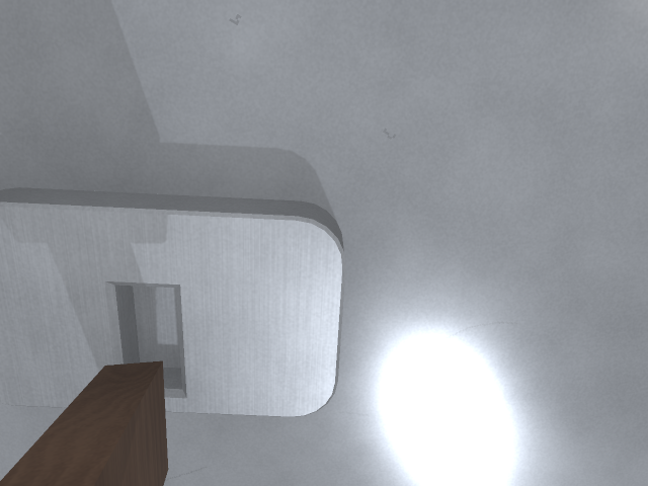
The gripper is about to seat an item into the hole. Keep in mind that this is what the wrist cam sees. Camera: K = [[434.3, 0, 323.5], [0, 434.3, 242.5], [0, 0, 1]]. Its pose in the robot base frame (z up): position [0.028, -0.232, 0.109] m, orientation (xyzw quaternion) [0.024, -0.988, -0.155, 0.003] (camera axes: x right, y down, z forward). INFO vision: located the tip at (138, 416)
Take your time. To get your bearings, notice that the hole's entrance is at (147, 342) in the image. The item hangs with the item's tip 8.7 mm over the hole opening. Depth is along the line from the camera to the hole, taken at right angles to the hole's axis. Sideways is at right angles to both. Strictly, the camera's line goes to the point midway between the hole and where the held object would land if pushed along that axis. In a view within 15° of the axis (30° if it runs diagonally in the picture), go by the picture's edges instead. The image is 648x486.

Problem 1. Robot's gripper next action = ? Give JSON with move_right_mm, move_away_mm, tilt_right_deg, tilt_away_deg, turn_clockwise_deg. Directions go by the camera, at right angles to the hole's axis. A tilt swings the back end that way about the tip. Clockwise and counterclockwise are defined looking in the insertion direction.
{"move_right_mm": -7.7, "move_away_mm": -12.2, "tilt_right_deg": -1, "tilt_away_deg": 17, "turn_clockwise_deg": 3}
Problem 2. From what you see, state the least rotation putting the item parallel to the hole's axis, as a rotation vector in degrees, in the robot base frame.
[-14, 10, 0]
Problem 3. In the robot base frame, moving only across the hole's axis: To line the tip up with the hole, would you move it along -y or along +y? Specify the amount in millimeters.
-y, 14 mm
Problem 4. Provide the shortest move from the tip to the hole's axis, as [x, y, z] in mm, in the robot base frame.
[0.1, -14.4, 0.0]
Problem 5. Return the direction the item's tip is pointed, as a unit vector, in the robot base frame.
[0.17, 0.24, -0.96]
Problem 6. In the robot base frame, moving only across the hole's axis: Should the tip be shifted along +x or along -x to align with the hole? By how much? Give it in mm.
0 mm
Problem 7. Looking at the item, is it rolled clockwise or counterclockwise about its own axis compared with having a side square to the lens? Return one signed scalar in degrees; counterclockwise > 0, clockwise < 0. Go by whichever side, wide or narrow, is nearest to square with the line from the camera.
29
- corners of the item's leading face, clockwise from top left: (111, 367), (159, 363), (164, 463), (117, 469)
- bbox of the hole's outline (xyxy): [111, 287, 180, 392]
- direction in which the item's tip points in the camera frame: [-0.18, -0.07, 0.98]
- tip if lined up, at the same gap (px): (132, 363)
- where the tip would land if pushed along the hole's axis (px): (152, 392)
